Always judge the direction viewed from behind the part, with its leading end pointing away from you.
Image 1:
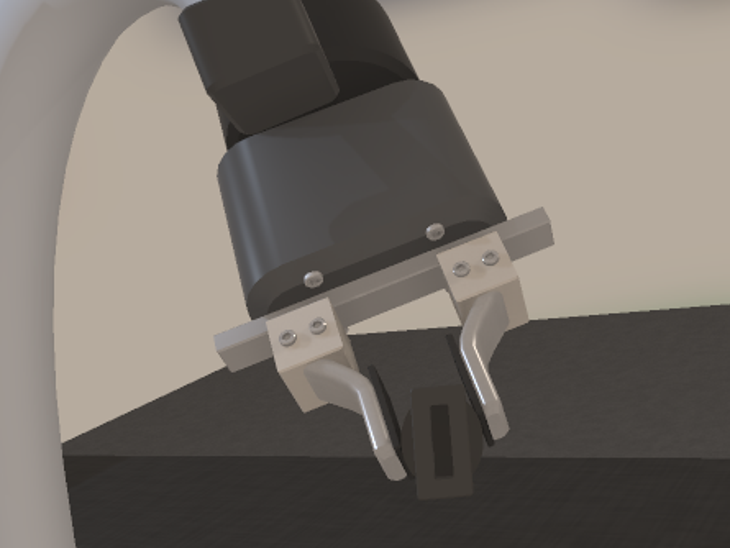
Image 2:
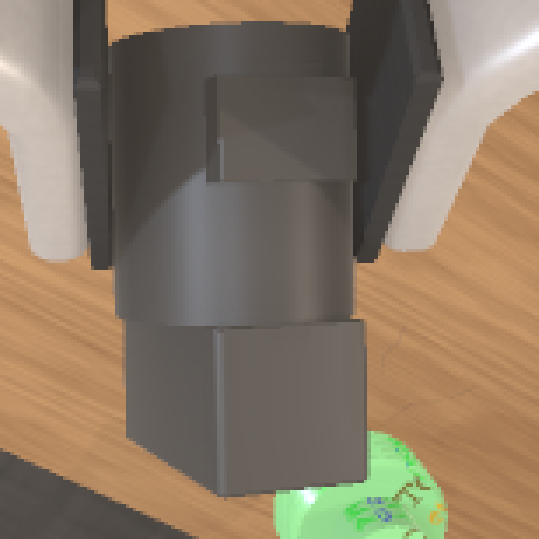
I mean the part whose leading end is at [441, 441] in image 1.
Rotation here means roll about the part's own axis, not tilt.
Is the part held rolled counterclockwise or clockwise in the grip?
Counterclockwise

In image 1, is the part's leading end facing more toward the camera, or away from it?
Toward
